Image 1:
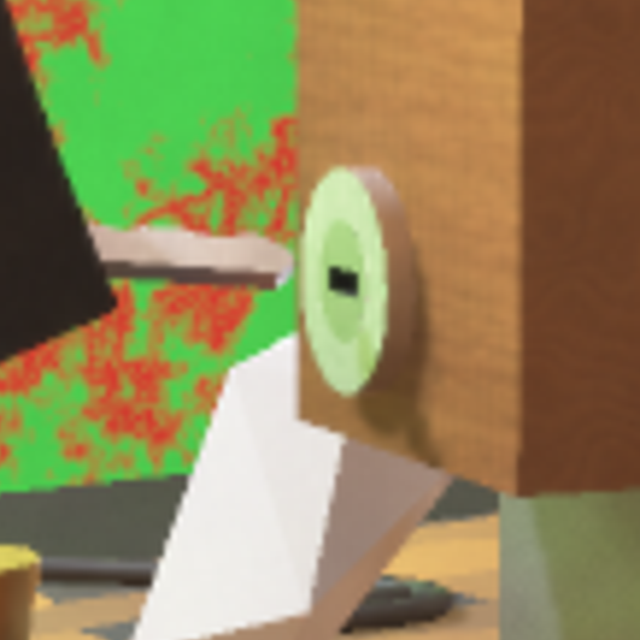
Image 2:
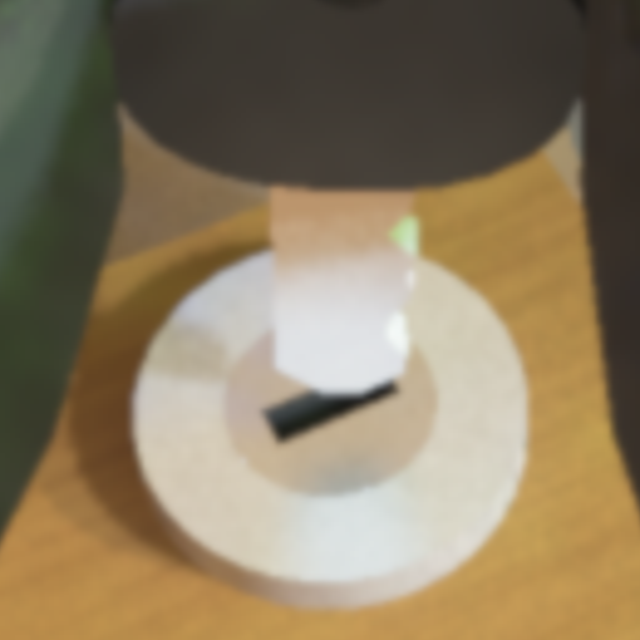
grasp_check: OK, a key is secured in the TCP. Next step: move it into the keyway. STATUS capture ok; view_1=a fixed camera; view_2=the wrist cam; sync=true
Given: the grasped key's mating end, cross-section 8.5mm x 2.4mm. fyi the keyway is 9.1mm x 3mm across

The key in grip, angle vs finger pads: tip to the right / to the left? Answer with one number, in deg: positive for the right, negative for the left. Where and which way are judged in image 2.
-2.4

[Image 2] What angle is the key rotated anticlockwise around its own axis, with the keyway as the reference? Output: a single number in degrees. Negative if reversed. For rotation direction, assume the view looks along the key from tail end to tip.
-26.6

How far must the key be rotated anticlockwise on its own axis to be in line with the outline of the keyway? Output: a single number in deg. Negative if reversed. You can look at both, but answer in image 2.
+26.6

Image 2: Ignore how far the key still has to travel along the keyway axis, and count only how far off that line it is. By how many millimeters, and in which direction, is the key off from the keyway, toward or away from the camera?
2 mm toward the camera

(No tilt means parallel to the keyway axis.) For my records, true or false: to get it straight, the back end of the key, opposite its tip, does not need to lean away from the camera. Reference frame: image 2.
False

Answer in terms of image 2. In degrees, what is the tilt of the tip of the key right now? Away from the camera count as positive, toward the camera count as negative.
+5.6°

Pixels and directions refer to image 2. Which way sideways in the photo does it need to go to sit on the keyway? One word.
left

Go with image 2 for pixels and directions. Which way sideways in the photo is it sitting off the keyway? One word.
right

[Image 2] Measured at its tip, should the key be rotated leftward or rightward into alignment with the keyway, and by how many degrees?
Rightward, 2.1°
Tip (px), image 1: x=290, y=263
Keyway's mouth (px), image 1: x=342, y=281
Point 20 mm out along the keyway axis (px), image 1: x=183, y=288
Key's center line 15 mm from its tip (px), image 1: x=170, y=254
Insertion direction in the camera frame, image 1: [0.90, -0.04, 0.43]
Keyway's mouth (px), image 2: x=331, y=401
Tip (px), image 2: x=342, y=374
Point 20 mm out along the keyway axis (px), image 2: x=319, y=227
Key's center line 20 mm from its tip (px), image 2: x=345, y=216
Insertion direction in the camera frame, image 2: [0.00, 0.67, 0.74]
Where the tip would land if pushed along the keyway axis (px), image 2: x=345, y=428
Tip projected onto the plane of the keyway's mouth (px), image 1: x=342, y=261
